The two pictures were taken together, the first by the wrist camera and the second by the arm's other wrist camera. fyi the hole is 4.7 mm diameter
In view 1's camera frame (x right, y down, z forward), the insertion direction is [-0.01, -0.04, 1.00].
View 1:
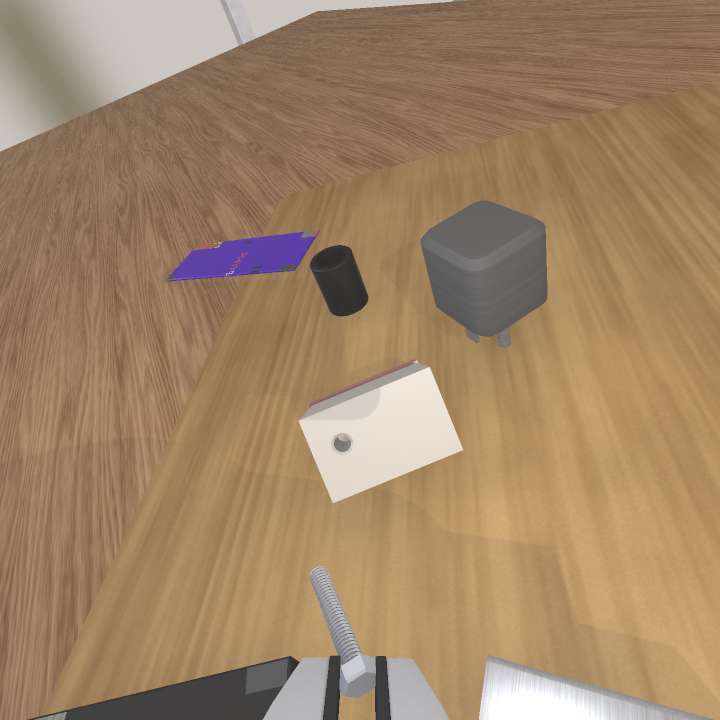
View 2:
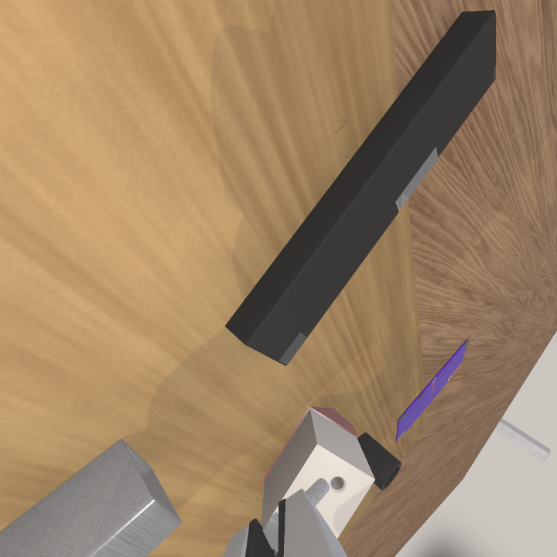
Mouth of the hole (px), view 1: (342,444)
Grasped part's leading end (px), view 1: (318,573)
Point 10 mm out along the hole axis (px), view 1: (340,452)
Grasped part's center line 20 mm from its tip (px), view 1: (353,662)
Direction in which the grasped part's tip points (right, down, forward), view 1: [-0.39, -0.39, 0.83]
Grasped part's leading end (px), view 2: (322,485)
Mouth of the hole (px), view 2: (337,484)
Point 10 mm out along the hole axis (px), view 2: (342,502)
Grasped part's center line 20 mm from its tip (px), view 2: (284,526)
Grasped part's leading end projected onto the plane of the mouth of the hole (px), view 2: (312,433)
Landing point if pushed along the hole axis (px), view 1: (329,518)
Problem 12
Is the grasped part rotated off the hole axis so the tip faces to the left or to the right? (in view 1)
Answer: Left
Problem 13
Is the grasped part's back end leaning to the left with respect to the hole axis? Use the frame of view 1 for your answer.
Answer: No
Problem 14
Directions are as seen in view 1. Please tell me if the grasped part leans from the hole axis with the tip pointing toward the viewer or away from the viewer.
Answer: Toward
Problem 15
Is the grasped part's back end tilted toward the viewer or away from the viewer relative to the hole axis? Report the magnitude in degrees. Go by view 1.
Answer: Away, 18°
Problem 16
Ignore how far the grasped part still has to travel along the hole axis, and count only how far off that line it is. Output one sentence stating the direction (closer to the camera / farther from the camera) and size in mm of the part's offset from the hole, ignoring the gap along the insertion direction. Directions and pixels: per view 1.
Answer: The part is 21 mm farther from the camera.
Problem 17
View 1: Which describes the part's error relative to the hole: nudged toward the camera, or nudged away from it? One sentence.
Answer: It's nudged away from the camera.
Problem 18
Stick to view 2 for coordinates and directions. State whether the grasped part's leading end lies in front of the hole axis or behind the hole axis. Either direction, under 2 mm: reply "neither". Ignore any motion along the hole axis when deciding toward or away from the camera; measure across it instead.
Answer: In front
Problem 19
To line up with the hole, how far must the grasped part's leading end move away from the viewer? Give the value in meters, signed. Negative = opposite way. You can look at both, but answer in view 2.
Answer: 0.020
